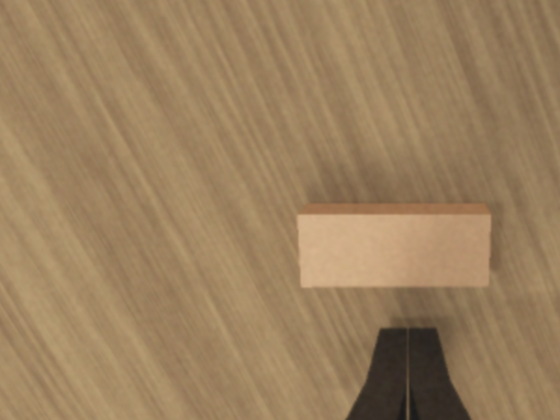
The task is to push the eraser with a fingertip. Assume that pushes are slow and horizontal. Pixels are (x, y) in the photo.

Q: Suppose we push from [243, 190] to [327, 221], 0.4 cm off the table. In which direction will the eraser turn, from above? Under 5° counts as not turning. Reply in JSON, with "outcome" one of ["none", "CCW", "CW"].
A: {"outcome": "none"}
